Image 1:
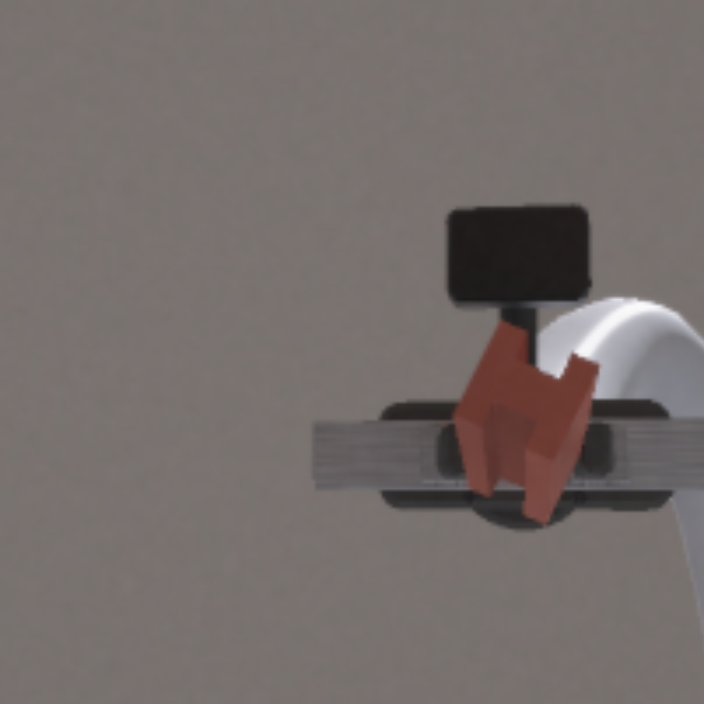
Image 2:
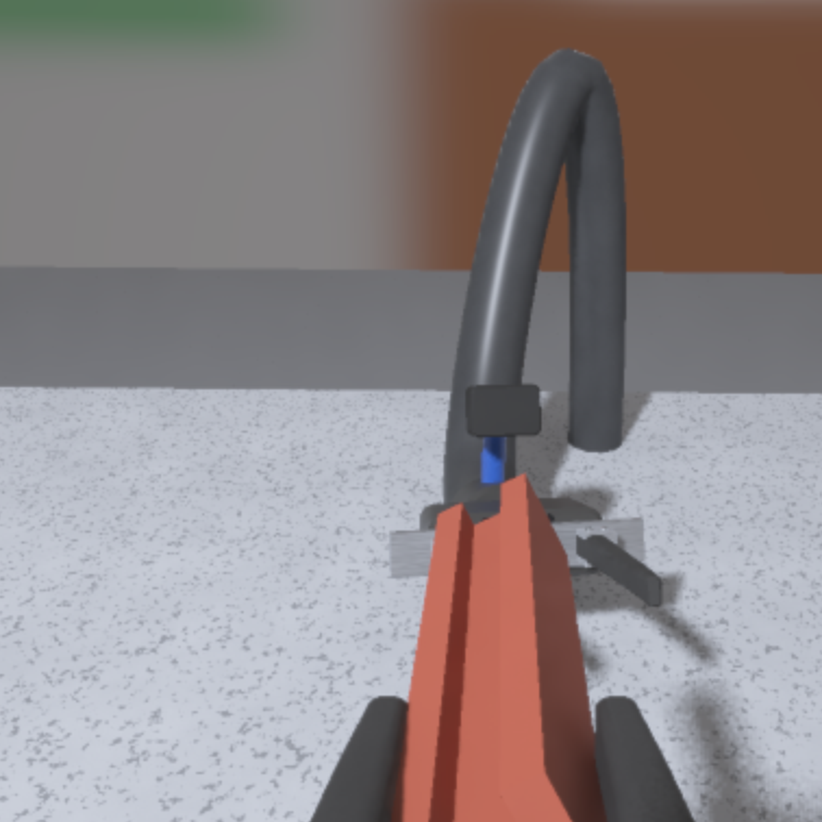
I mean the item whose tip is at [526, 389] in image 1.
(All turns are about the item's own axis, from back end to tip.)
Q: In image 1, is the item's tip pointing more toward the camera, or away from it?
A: toward
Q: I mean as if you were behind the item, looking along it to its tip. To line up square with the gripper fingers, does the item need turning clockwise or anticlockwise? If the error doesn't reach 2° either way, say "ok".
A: clockwise
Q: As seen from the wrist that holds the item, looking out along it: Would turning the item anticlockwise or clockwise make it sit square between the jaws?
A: clockwise
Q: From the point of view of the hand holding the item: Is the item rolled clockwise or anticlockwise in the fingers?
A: anticlockwise
